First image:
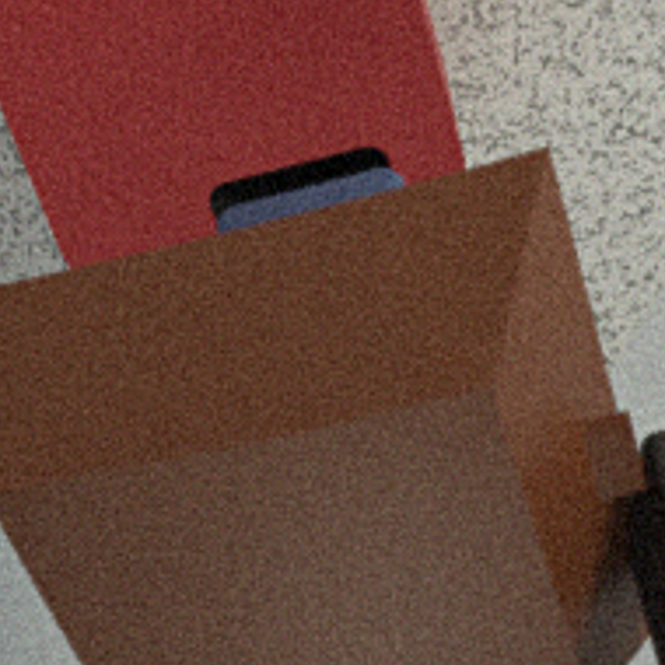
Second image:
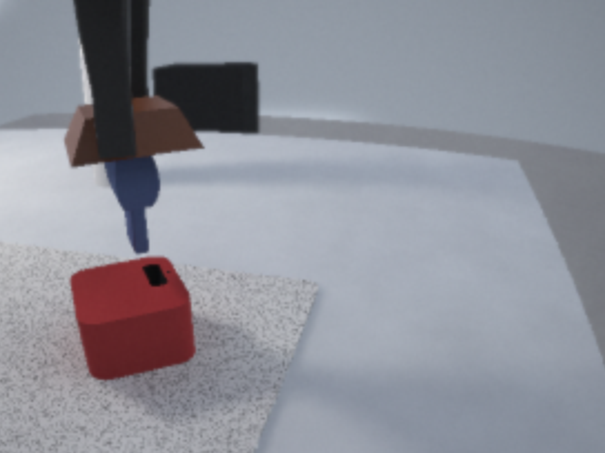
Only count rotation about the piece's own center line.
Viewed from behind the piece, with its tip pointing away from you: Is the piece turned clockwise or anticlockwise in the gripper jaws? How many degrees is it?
anticlockwise, 17°
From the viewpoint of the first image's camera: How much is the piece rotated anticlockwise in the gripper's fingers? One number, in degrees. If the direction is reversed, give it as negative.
+17
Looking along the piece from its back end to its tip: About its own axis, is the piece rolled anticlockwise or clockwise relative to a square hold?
anticlockwise
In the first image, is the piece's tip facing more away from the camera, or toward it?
away
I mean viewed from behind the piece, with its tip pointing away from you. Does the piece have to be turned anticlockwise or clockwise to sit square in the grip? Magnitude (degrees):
clockwise, 17°
